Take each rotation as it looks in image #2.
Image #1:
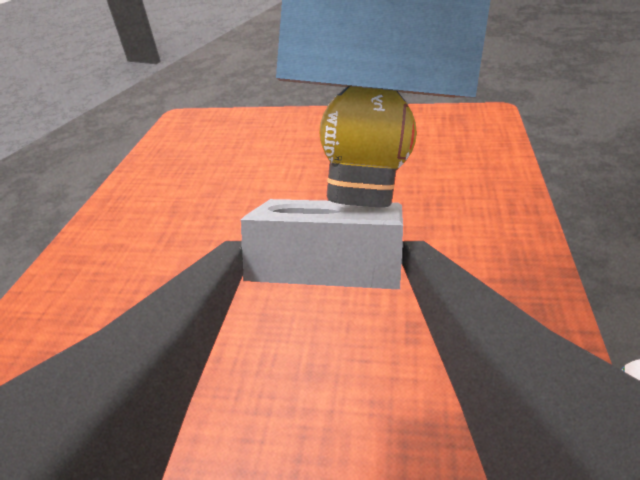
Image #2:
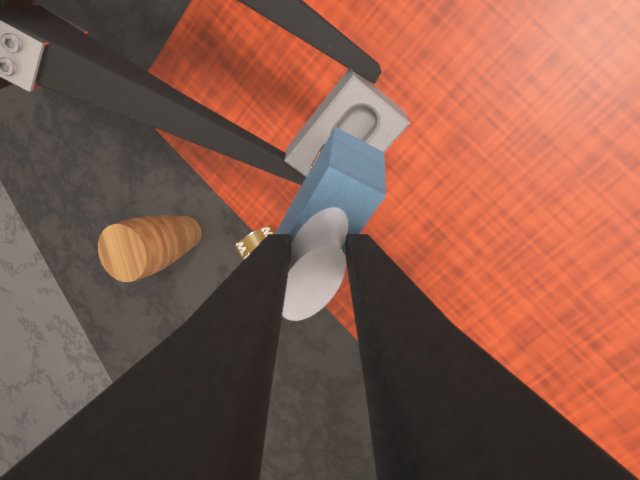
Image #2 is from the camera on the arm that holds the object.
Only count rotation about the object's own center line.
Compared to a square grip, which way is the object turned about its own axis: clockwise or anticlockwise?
Clockwise
